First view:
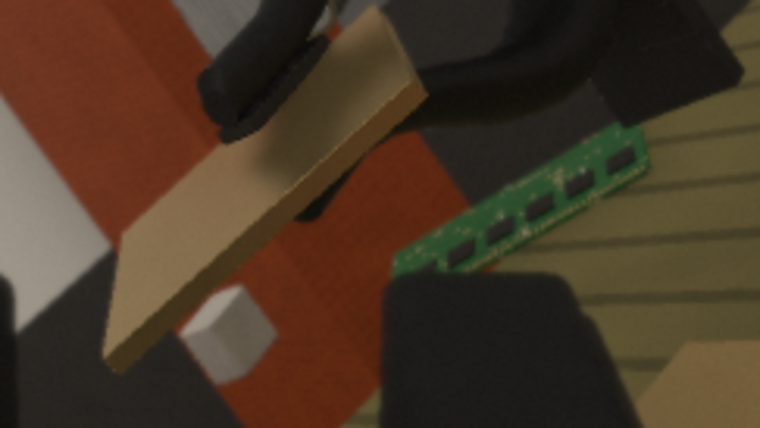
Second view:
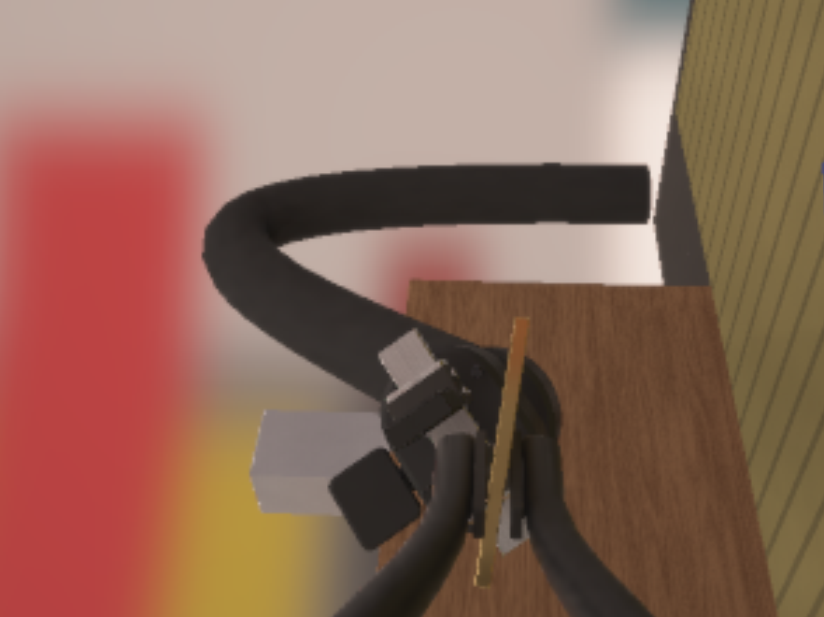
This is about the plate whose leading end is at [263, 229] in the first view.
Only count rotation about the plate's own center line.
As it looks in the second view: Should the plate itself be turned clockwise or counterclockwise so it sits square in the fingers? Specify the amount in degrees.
Counterclockwise, 8°
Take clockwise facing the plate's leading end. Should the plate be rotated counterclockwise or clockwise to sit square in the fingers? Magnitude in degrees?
Clockwise, 8°
